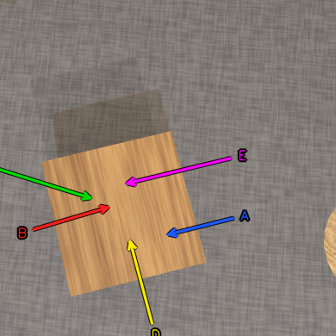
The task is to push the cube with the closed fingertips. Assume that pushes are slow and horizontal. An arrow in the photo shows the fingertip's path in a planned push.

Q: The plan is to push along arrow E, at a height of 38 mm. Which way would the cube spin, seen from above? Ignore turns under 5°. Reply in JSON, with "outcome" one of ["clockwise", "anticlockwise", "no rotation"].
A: {"outcome": "anticlockwise"}
